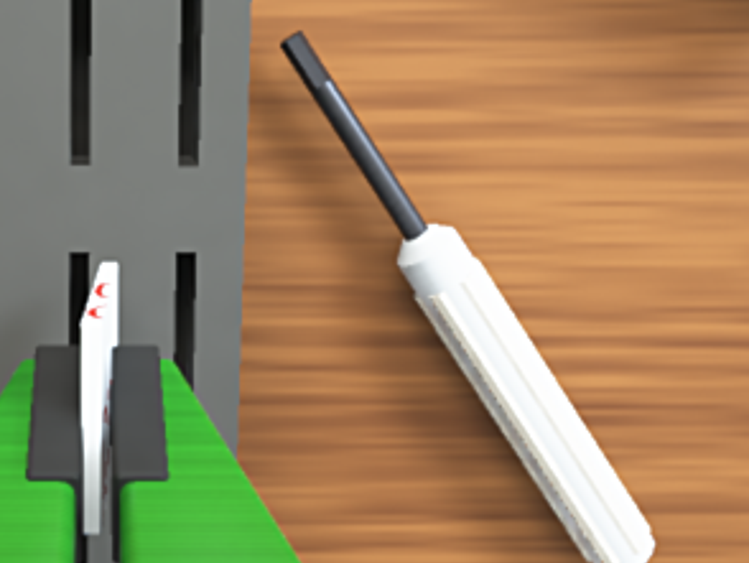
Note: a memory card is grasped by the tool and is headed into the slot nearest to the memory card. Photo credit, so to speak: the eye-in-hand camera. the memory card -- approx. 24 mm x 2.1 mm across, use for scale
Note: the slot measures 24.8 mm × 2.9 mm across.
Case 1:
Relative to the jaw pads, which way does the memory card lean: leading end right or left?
right
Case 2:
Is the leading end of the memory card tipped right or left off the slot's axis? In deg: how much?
4° right
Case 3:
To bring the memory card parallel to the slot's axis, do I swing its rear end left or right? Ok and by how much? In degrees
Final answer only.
4° right
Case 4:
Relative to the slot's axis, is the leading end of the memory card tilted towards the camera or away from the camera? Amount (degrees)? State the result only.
0°
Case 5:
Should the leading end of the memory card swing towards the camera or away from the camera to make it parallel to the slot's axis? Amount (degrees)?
0°
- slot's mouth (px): [79, 336]
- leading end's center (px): [109, 349]
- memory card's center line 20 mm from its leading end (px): [99, 396]
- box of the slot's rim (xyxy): [68, 251, 89, 419]
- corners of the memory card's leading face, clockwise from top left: [102, 262], [117, 263], [117, 432], [102, 432]
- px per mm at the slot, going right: 7.0
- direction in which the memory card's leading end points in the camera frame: [0.07, -0.18, 0.98]
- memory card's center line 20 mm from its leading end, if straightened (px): [111, 396]
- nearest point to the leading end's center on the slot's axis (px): [78, 351]
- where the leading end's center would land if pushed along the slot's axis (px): [109, 334]
